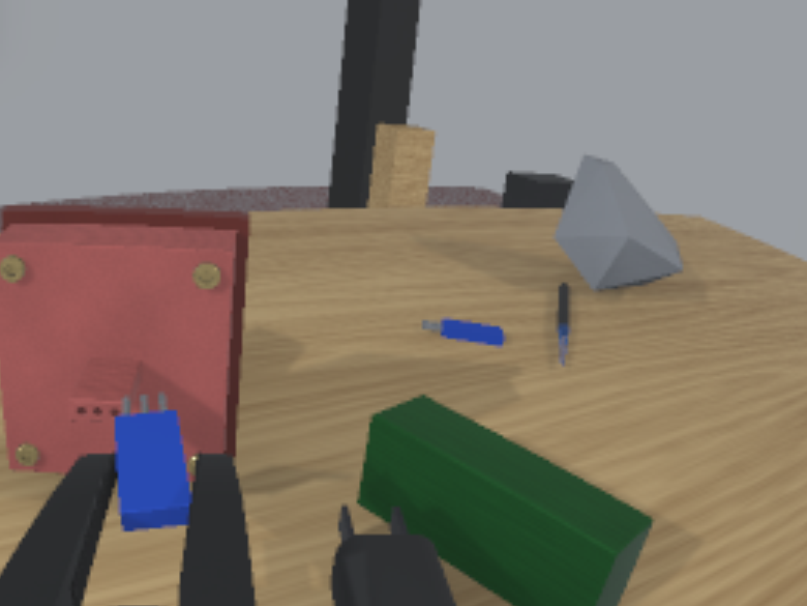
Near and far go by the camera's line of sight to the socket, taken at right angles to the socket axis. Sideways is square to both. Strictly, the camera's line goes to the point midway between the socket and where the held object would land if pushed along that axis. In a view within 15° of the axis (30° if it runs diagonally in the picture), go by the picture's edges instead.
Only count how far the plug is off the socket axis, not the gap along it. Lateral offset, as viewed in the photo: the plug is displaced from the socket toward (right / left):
Right

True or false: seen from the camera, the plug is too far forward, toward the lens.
True

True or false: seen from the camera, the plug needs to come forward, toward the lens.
False

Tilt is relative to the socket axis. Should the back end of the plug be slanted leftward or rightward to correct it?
It should be slanted leftward.

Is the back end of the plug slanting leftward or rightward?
It slants rightward.

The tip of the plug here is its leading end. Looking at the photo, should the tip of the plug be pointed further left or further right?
It should be pointed further right.

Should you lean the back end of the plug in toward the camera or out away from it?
toward

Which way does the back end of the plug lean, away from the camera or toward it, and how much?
Away from the camera, 2 degrees.

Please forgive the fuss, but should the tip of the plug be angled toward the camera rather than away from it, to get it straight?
No
